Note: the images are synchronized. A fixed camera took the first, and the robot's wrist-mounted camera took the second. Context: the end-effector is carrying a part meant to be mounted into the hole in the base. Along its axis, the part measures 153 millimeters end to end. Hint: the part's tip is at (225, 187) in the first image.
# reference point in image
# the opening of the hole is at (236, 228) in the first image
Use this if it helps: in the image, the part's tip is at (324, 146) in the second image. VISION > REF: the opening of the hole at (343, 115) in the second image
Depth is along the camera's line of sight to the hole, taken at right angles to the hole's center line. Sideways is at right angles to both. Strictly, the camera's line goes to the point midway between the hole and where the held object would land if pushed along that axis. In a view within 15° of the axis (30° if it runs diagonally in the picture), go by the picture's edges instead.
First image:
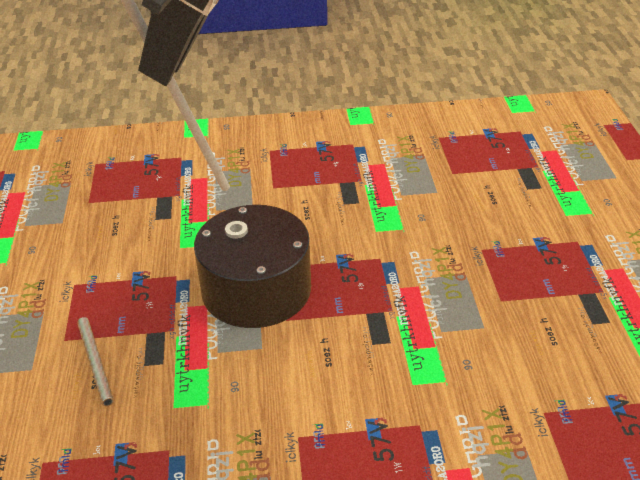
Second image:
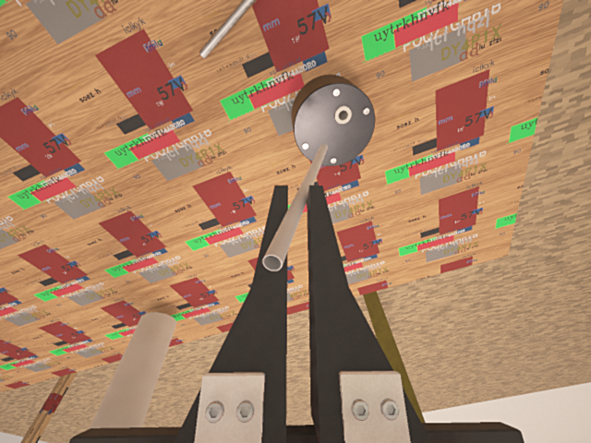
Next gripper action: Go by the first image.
Swing the part's rear end 14° right and 10° farther from the camera, pivoting on its leading end. Shift the part 3.9 mm right and 27.7 mm farther from the camera. Then guide it straight in.
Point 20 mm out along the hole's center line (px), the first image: (233, 206)
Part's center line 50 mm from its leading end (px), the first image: (198, 135)
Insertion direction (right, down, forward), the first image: [0.02, 0.75, 0.66]
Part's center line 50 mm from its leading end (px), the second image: (316, 164)
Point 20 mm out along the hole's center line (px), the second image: (347, 121)
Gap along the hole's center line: 58.1 mm
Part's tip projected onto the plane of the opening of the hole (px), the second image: (315, 124)
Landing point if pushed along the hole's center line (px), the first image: (233, 253)
